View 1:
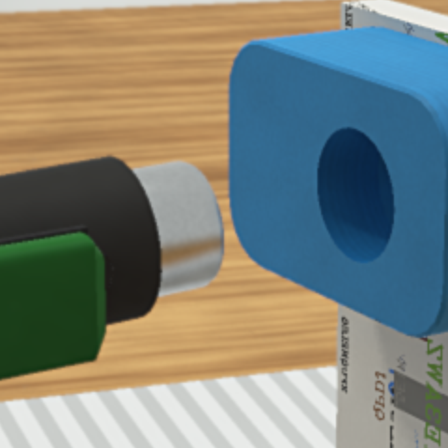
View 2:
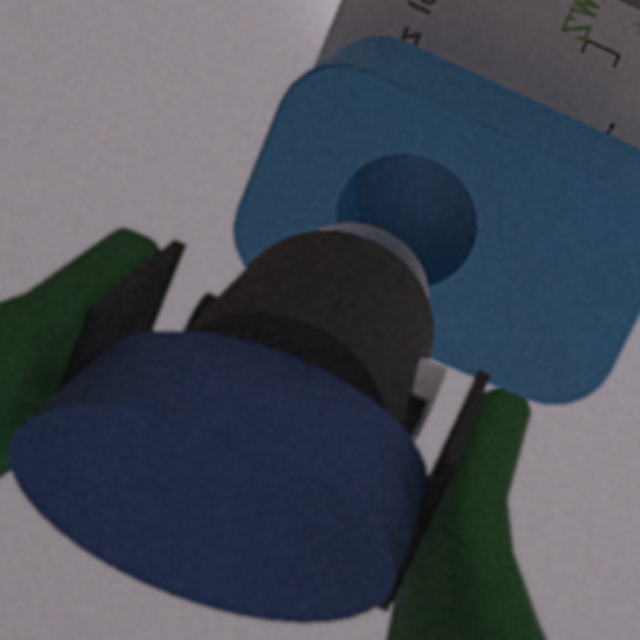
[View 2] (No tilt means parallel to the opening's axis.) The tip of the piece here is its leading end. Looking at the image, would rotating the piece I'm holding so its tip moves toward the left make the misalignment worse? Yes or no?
Yes
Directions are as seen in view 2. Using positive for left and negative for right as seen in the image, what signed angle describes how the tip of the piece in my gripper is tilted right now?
2°
